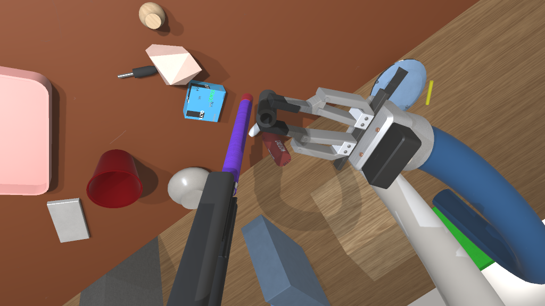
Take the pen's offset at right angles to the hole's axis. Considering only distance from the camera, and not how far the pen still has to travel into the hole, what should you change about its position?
Move it farther from the camera
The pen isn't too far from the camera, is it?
No, it isn't.
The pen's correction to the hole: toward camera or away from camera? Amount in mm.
Away from camera, 19 mm.
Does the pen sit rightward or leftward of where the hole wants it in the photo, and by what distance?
Leftward, 20 mm
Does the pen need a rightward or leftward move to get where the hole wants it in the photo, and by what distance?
Rightward, 20 mm
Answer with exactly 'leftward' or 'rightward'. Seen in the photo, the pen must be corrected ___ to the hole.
rightward
